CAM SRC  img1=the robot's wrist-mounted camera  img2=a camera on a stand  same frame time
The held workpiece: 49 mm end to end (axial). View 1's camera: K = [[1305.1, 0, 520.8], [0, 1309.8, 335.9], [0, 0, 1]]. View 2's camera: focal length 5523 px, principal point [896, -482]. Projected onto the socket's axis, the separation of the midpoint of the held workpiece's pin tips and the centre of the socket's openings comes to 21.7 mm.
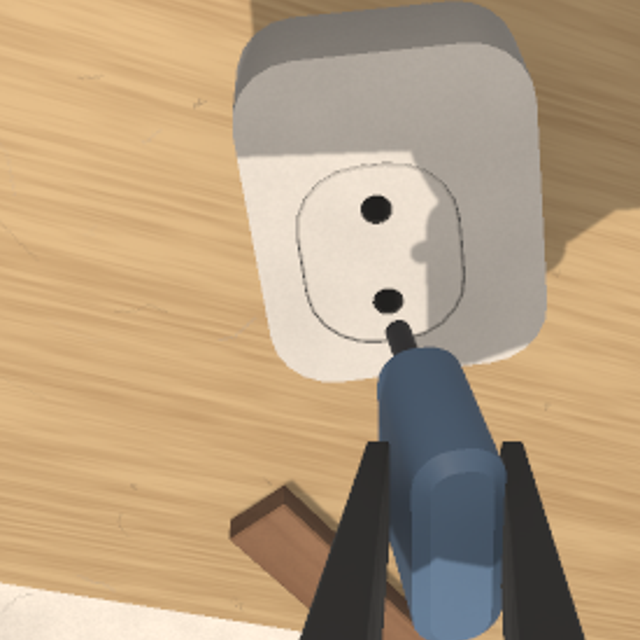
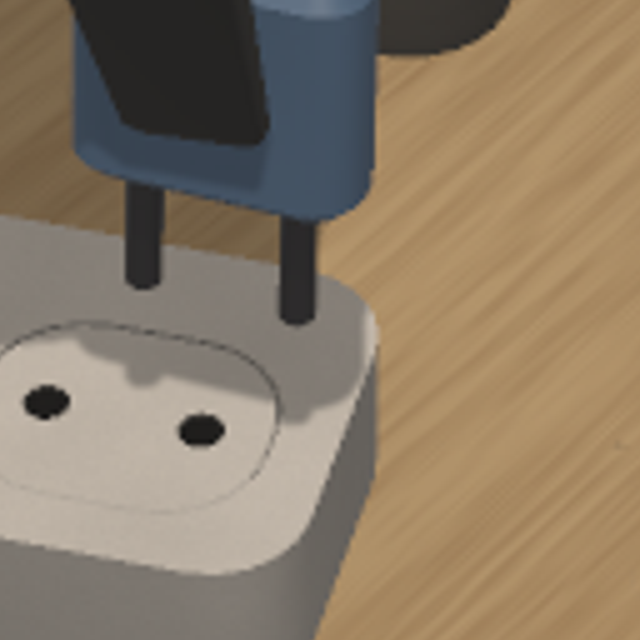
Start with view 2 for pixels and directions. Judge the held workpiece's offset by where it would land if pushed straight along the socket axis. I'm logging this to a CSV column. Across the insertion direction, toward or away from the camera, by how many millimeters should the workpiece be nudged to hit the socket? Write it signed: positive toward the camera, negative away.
-3

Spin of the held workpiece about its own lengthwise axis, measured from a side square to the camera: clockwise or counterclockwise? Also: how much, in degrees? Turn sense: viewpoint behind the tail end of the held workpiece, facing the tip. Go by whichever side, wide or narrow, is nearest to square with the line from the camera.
21 degrees clockwise

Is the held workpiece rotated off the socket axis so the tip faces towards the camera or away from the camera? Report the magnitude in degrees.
7 degrees towards

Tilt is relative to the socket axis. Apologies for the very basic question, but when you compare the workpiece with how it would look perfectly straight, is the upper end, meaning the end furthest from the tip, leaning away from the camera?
Yes

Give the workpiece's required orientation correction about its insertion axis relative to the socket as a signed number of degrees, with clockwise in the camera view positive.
-5°

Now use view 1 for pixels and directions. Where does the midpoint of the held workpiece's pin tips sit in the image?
[398, 377]

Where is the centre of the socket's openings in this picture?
[382, 256]

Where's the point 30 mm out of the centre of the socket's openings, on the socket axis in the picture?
[393, 345]

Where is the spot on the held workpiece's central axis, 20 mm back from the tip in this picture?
[421, 443]

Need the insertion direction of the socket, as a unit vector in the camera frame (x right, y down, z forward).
[-0.15, -0.53, 0.84]

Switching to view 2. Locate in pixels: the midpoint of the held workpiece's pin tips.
[220, 299]

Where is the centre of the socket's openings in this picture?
[123, 416]

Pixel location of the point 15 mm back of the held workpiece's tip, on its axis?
[222, 194]

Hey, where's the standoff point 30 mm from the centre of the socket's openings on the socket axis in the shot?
[119, 229]

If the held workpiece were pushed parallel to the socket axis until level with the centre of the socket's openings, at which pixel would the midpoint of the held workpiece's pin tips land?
[221, 433]

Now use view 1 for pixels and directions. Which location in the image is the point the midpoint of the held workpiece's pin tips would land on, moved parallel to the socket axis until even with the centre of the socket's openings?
[390, 312]
